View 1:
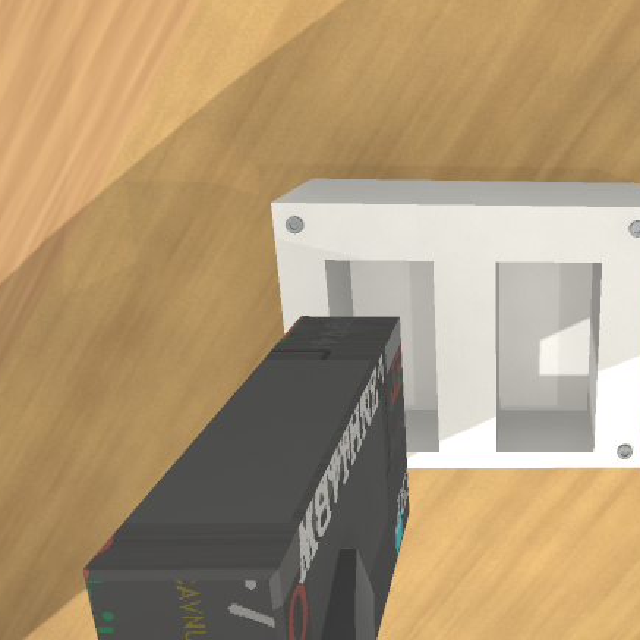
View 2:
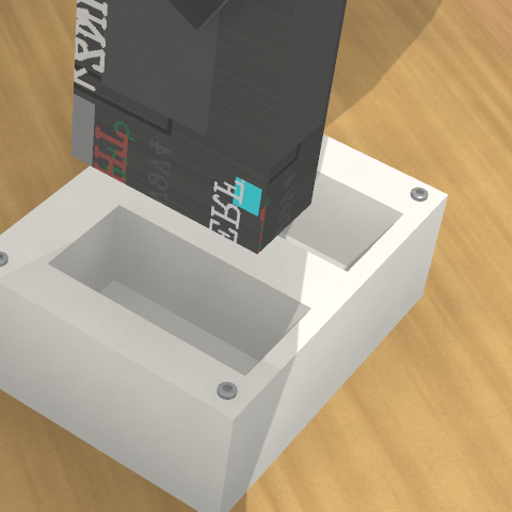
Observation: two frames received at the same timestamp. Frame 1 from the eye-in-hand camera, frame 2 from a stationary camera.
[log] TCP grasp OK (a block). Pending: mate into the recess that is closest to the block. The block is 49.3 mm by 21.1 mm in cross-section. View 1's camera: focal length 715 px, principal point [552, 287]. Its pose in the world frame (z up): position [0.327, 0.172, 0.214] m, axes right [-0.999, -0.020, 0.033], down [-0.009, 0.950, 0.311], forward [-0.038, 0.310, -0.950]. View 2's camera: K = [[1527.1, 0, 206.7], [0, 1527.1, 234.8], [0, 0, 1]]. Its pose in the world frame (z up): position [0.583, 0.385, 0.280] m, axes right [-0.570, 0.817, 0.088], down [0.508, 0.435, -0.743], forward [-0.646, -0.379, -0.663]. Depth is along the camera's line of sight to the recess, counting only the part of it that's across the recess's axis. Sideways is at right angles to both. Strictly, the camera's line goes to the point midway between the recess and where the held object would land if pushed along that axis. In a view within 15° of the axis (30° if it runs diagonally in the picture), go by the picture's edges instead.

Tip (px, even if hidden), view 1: [358, 417]
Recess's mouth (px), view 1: [384, 360]
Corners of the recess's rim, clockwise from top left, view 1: [324, 260], [433, 261], [439, 452], [340, 452]
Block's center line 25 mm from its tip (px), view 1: [329, 479]
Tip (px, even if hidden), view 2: [189, 182]
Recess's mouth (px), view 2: [178, 285]
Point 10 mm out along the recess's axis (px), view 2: [182, 254]
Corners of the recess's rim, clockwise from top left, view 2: [47, 263], [119, 204], [311, 308], [245, 376]
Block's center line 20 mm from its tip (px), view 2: [197, 109]
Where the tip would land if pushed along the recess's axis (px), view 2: [178, 285]
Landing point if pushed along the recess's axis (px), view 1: [384, 360]
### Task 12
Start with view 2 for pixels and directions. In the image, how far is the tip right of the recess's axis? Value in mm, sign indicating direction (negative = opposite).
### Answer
0
